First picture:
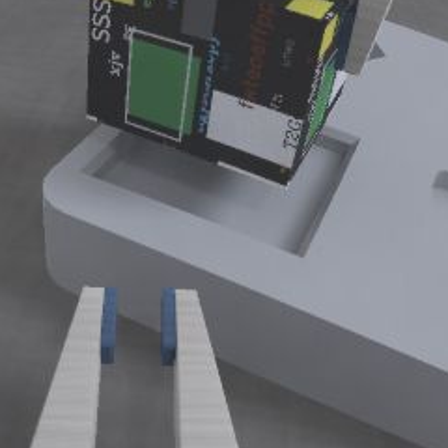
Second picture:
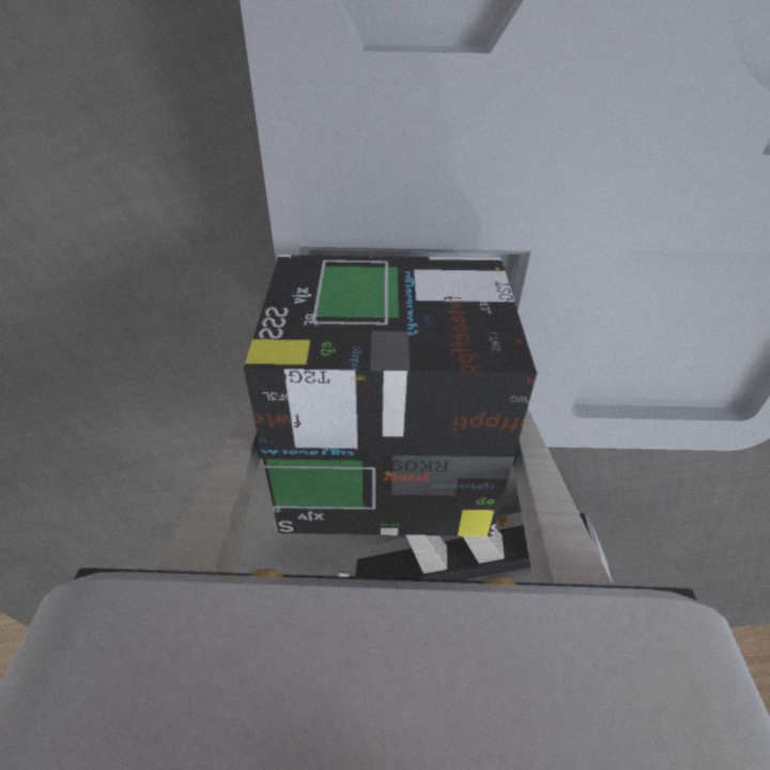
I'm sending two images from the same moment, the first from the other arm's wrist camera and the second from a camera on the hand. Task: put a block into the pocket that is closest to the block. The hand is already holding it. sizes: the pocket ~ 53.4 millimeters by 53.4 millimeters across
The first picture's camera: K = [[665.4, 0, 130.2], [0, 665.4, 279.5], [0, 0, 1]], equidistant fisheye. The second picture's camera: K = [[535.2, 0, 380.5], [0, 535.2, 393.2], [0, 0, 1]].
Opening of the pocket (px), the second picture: [409, 341]
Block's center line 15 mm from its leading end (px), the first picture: [231, 54]
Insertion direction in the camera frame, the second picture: [0.02, -0.68, 0.73]
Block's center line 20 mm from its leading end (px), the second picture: [387, 396]
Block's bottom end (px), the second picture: [387, 344]
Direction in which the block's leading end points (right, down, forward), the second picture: [0.01, -0.68, 0.74]
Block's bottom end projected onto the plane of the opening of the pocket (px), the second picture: [387, 324]
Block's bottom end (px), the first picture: [223, 105]
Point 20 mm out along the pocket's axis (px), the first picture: [243, 85]
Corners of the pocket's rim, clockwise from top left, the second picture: [307, 254], [521, 258], [489, 410], [321, 406]
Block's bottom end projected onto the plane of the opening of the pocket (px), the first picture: [219, 134]
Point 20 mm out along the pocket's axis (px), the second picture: [411, 388]
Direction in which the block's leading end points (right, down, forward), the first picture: [-0.06, 0.69, 0.72]
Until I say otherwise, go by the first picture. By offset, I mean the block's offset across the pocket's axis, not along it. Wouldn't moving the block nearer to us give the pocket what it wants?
Yes
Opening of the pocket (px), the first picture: [232, 151]
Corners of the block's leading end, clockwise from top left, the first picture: [86, 118], [176, 43], [340, 97], [285, 190]
